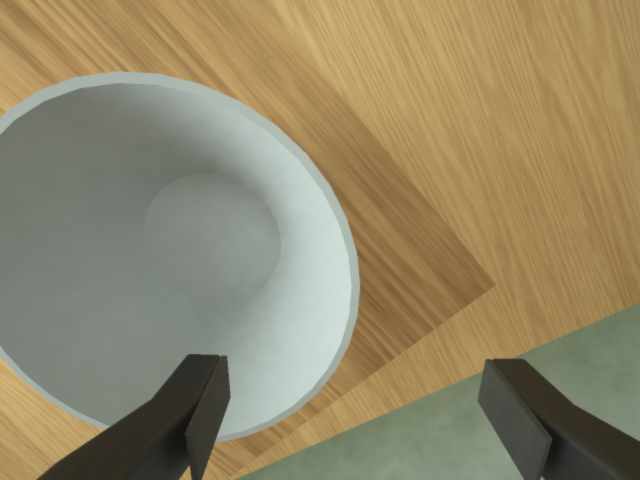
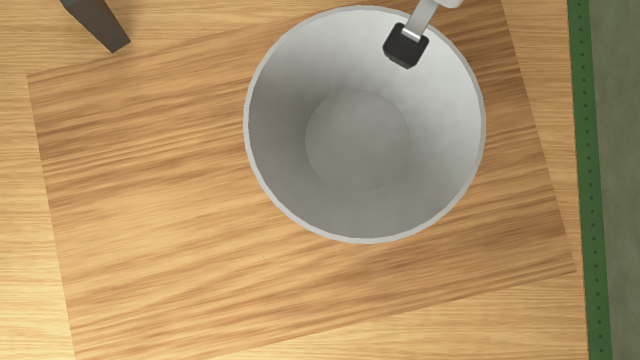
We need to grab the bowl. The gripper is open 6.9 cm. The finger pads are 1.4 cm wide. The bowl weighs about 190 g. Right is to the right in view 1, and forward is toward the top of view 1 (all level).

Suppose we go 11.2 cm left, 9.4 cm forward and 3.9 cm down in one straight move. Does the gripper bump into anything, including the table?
No
